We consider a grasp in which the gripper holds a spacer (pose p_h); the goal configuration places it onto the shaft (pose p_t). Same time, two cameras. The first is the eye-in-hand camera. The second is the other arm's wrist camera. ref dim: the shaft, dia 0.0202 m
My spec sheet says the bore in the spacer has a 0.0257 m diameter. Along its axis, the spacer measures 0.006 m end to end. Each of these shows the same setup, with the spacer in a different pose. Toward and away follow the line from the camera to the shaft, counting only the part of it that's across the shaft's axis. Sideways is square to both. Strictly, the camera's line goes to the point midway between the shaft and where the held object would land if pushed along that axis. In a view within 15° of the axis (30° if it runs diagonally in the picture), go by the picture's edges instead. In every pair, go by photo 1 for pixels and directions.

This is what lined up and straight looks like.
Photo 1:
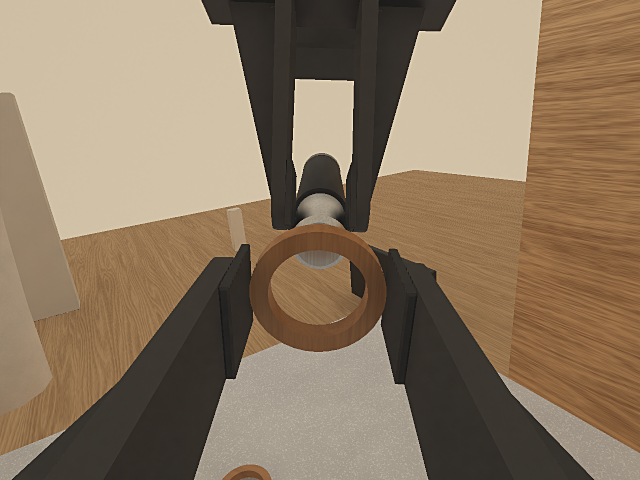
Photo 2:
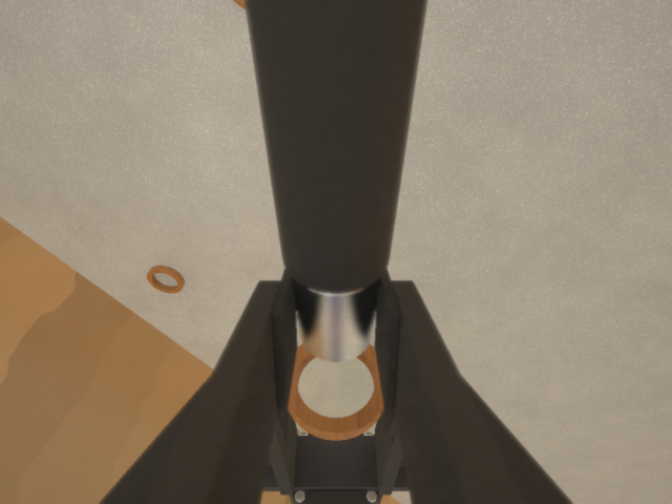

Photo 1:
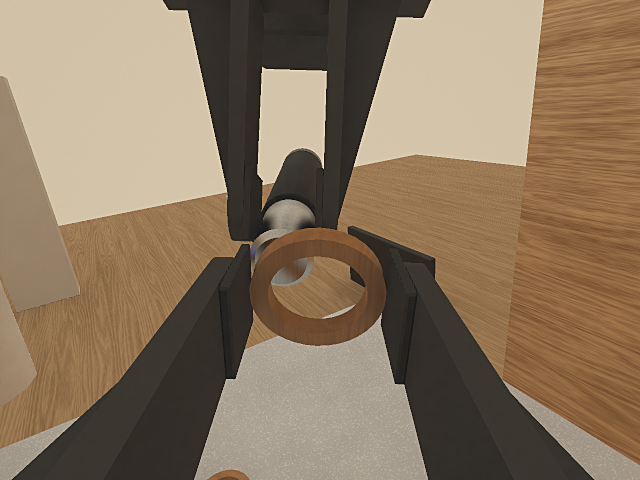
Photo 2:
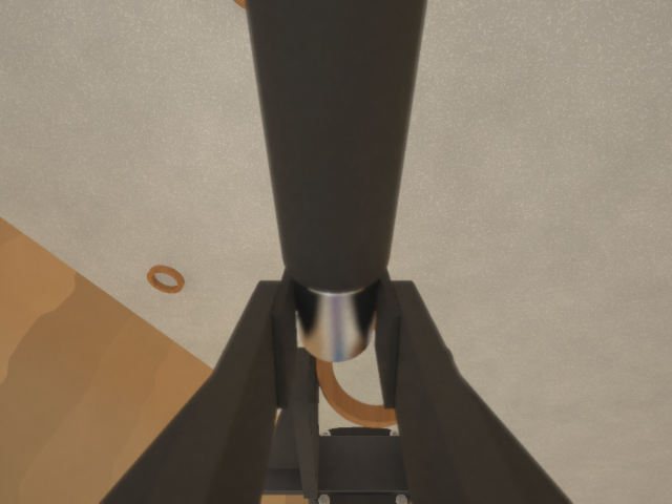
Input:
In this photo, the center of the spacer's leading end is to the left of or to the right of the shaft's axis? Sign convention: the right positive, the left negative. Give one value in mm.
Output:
11.5

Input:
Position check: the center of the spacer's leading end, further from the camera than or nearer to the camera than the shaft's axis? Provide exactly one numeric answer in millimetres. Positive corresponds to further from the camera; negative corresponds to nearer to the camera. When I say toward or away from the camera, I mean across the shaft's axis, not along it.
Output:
-2.4

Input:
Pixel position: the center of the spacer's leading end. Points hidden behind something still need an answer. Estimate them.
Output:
(318, 283)

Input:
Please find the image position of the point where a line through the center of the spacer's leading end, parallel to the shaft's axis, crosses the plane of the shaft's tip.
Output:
(319, 259)

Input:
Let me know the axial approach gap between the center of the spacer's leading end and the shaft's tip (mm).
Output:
14.4 mm

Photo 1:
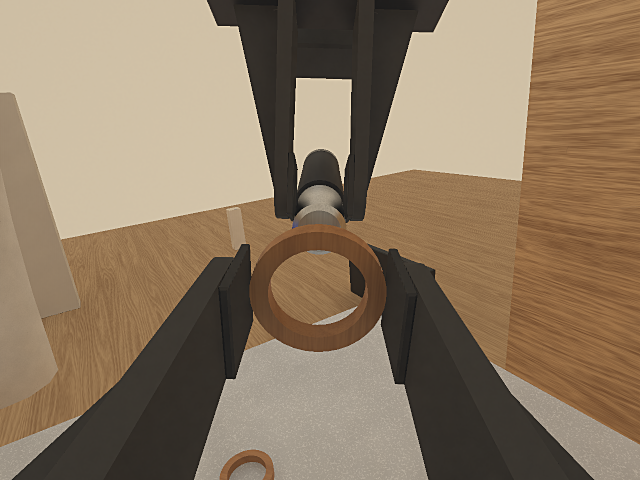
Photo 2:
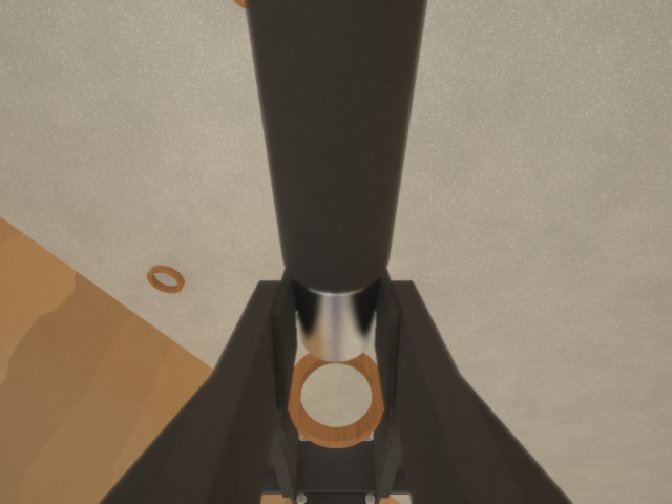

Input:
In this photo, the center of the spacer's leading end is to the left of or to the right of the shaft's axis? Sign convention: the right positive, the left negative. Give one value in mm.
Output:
0.1

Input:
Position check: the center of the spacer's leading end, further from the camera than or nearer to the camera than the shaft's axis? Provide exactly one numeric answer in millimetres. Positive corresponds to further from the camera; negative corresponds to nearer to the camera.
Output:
0.9

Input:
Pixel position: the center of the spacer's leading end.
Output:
(318, 284)

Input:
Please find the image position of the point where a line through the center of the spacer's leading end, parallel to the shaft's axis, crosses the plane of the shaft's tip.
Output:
(319, 233)

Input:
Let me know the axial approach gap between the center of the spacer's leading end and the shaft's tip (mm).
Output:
38.7 mm

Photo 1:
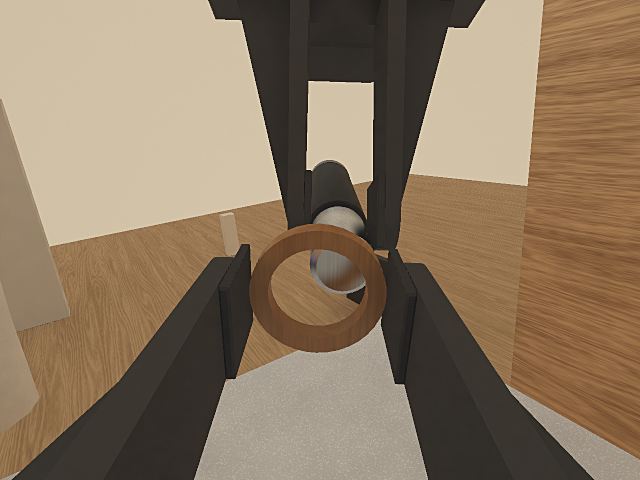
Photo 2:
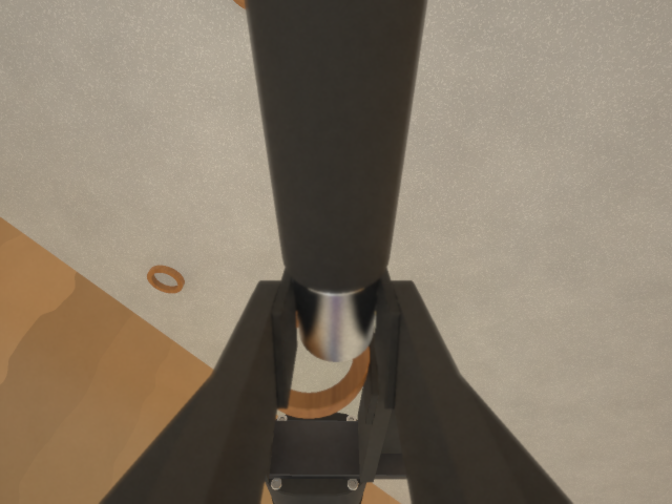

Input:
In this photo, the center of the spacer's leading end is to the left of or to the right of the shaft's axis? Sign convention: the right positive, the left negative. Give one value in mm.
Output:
-7.6

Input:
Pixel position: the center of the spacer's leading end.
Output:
(318, 285)

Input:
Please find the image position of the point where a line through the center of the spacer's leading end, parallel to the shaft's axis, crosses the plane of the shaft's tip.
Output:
(318, 267)

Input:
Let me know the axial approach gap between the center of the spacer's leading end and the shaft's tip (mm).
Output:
10.9 mm

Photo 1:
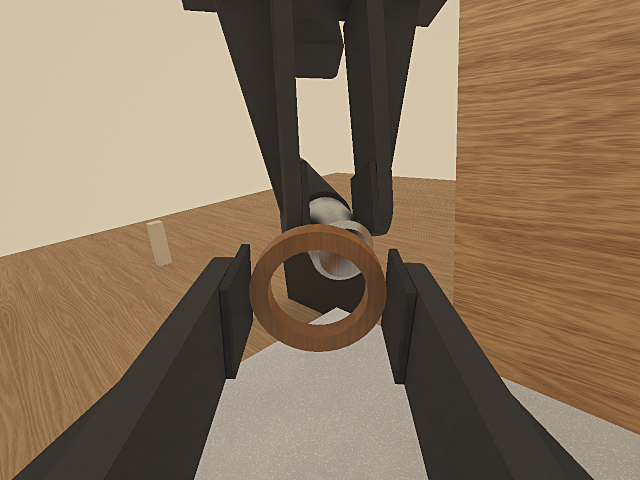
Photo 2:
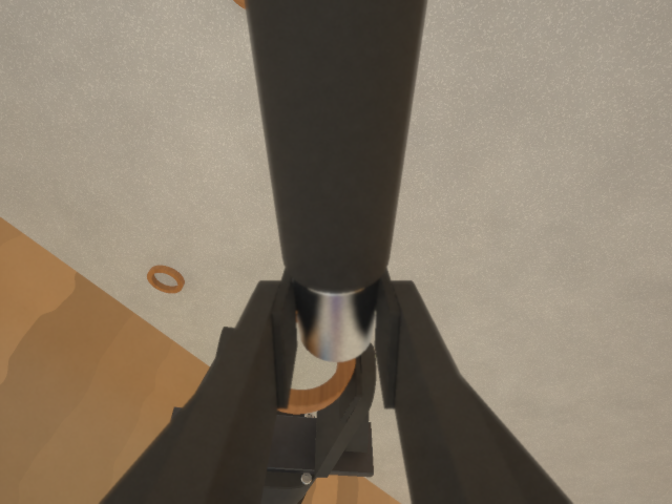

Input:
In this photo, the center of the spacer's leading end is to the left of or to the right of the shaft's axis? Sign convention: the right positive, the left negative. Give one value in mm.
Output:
-11.0

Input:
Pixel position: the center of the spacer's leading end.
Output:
(318, 284)

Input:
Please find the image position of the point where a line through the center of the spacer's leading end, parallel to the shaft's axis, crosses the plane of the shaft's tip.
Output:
(309, 263)

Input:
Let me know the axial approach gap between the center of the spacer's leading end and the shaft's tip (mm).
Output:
14.1 mm
